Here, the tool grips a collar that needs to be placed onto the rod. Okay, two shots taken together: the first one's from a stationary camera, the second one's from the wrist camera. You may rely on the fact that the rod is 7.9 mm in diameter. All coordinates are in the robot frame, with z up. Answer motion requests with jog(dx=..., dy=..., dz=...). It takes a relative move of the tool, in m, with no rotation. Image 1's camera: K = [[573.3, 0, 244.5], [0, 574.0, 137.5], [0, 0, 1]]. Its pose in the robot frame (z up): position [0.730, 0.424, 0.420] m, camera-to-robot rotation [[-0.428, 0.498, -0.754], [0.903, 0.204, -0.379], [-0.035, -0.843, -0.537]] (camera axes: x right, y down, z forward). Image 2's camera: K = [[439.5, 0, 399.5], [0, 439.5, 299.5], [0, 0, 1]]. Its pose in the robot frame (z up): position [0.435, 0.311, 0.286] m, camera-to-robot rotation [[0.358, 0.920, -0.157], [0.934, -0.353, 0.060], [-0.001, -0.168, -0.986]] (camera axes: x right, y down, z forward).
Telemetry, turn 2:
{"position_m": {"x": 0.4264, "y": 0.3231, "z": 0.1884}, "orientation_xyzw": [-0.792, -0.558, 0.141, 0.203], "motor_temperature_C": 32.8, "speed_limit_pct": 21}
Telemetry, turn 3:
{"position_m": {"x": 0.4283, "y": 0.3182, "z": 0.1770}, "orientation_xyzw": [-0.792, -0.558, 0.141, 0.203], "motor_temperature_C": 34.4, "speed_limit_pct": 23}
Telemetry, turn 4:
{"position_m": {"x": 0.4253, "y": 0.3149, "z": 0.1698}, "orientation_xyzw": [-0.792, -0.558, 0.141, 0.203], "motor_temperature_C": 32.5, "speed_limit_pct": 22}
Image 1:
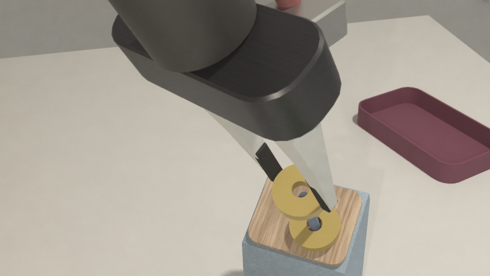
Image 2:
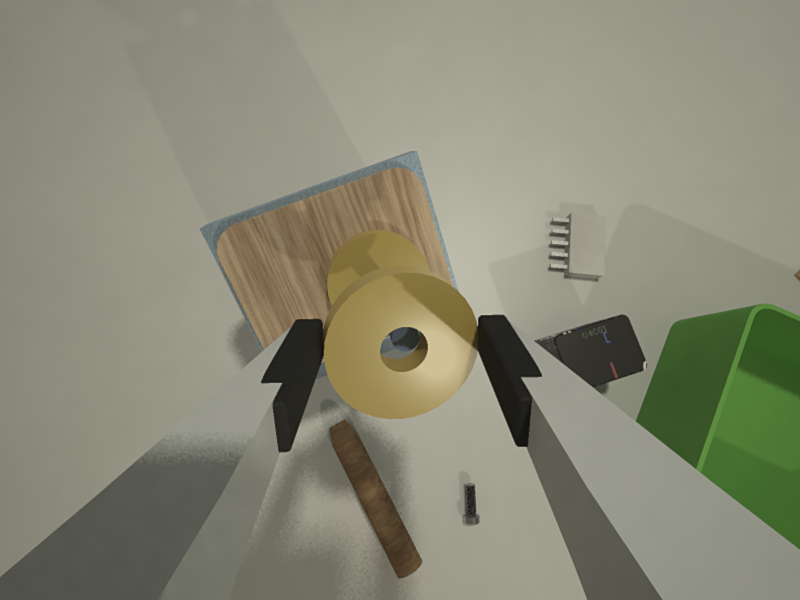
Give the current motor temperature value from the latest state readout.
32.5 C

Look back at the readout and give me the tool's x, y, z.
{"x": 0.4253, "y": 0.3149, "z": 0.1698}

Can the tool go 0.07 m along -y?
jog(dx=0.0000, dy=-0.0700, dz=0.0000)

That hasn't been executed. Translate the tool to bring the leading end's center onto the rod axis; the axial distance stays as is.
jog(dx=0.0013, dy=0.0021, dz=-0.0008)

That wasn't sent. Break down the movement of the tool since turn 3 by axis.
{"x": -0.0030, "y": -0.0033, "z": -0.0072}
